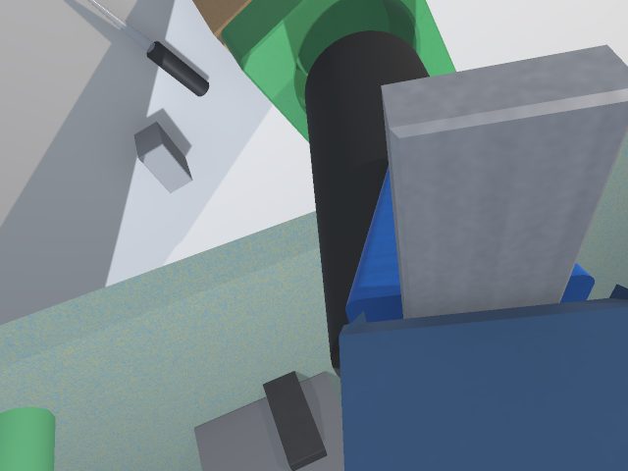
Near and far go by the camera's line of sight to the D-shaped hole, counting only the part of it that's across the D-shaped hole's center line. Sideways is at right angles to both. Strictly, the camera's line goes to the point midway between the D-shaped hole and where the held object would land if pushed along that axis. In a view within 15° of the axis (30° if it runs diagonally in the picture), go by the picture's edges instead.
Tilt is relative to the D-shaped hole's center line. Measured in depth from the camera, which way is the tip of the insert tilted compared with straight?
Away from the camera
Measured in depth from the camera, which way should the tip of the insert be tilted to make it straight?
Toward the camera
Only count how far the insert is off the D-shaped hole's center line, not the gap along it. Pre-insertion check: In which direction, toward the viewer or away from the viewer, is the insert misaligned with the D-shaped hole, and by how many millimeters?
Away from the viewer, 2.7 mm
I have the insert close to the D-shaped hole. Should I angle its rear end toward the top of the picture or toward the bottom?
Top
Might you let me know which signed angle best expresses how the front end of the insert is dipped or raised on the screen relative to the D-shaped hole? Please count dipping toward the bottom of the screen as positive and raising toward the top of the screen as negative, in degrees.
-13°
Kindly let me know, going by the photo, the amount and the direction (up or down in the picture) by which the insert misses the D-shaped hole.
Down, 4.6 mm
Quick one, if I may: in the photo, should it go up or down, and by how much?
Up, 4.6 mm
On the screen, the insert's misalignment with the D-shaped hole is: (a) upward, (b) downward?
(b) downward
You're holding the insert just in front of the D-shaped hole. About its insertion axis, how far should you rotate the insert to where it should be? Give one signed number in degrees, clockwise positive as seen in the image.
-23°
